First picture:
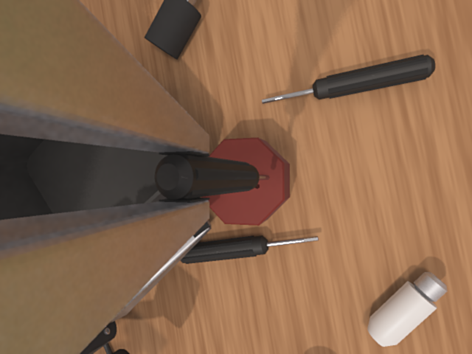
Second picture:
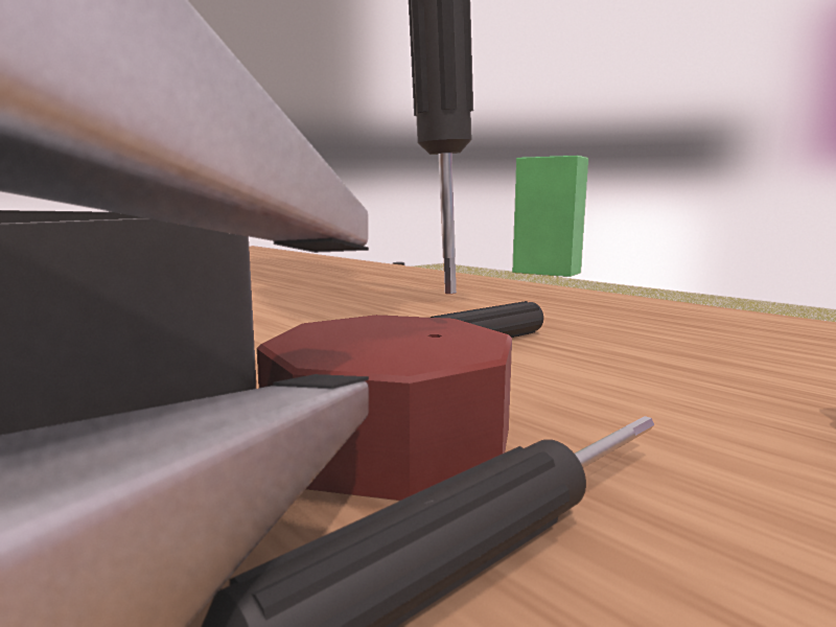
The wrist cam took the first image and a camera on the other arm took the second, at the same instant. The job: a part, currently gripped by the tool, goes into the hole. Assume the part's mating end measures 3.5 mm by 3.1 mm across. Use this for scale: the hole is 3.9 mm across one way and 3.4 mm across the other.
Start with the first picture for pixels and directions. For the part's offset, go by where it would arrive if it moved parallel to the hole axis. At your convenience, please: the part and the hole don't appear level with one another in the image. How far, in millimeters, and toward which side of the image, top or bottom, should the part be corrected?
Toward the bottom, 6 mm

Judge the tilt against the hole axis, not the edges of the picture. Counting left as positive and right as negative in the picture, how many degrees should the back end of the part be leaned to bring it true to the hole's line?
-3°

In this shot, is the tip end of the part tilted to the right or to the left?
It's tilted to the right.

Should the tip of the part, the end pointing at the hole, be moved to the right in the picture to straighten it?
No

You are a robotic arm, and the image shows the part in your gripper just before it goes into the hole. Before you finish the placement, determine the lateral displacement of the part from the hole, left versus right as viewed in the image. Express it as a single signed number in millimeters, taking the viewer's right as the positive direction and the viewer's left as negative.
+9 mm
